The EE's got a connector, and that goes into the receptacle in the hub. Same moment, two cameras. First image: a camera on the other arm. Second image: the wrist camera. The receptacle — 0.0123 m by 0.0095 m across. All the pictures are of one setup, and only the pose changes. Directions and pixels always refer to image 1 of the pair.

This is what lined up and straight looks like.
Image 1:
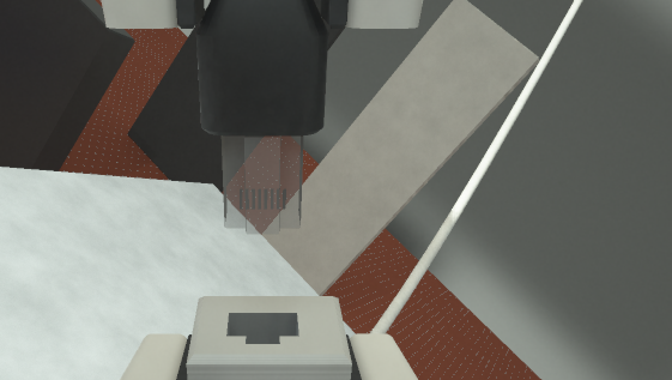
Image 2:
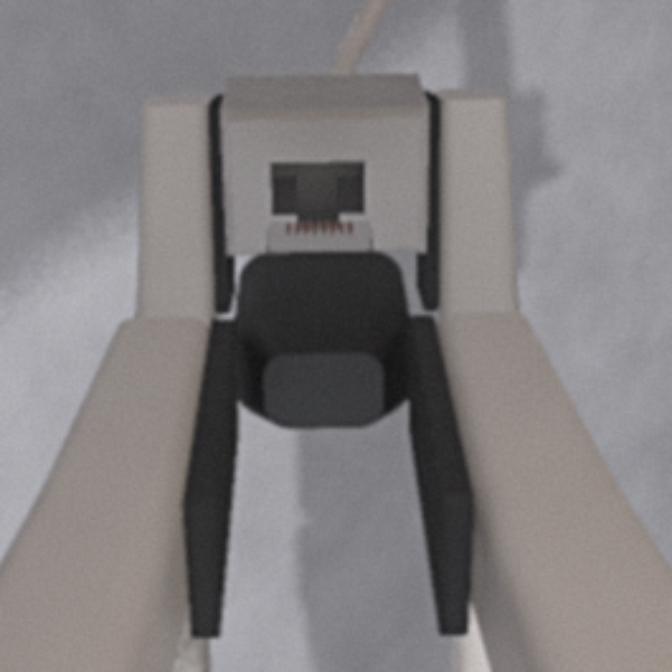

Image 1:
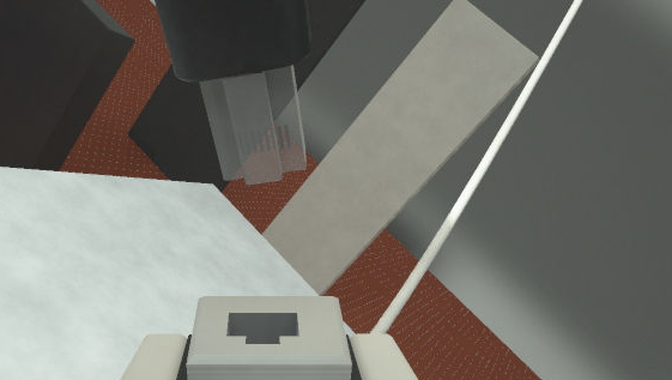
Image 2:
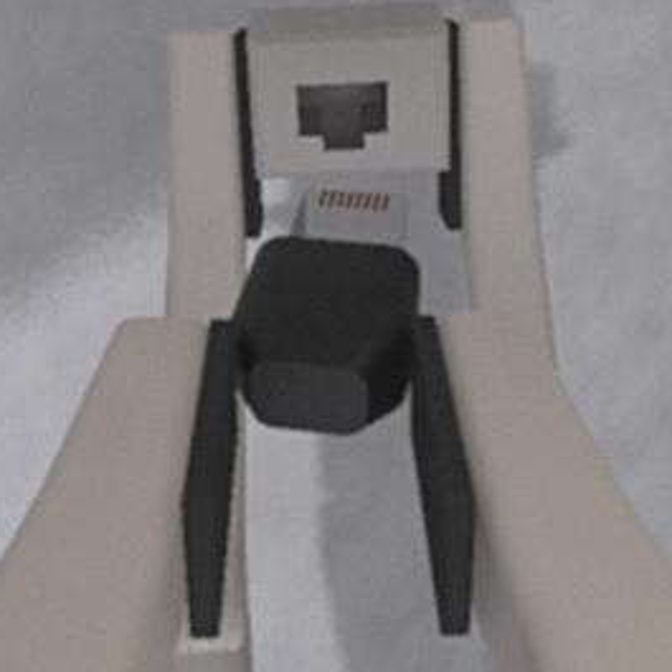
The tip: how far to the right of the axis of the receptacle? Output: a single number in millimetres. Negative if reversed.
0.5
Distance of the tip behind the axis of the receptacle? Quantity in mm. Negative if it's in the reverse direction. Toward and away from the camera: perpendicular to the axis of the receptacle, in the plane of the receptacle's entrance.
-3.7
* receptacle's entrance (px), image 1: [262, 324]
